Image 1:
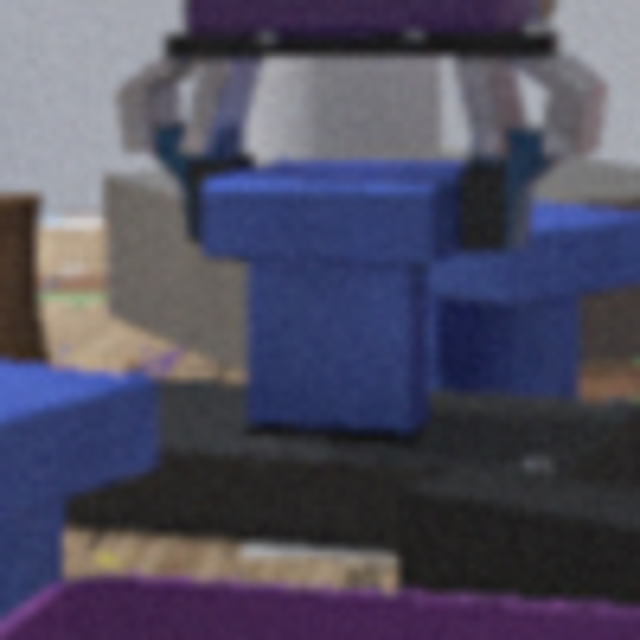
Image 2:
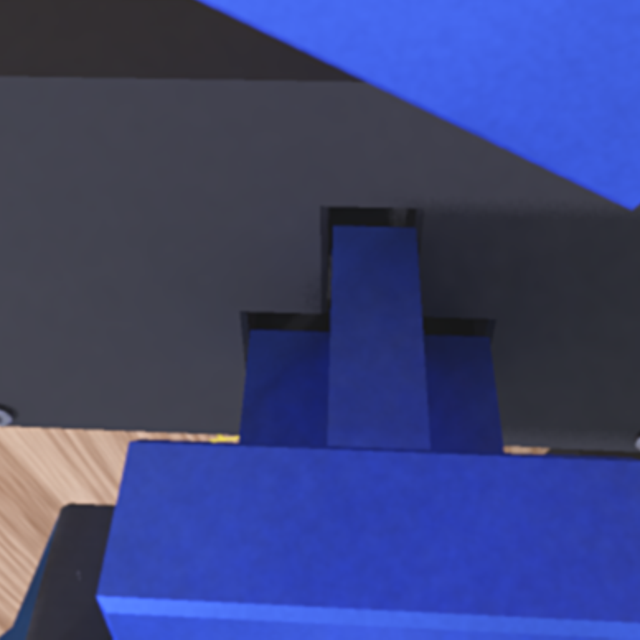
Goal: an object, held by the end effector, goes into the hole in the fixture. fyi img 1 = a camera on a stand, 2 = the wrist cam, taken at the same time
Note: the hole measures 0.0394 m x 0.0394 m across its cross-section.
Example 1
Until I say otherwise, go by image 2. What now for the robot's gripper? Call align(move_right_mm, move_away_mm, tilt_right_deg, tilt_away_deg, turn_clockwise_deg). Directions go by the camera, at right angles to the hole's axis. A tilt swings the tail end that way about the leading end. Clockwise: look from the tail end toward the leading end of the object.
align(-0.4, 0.2, 0, 0, 0)
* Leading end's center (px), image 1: (353, 415)
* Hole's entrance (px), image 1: (352, 422)
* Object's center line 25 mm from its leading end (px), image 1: (353, 309)
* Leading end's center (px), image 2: (370, 306)
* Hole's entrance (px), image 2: (367, 298)
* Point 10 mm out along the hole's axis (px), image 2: (368, 351)
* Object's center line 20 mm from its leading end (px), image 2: (371, 419)
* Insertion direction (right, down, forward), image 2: [0.06, -0.66, 0.75]
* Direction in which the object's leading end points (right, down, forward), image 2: [0.06, -0.66, 0.75]
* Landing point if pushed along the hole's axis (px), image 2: (370, 297)
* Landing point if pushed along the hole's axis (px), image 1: (354, 422)
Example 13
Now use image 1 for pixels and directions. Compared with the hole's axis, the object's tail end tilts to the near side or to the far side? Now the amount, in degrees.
0 deg
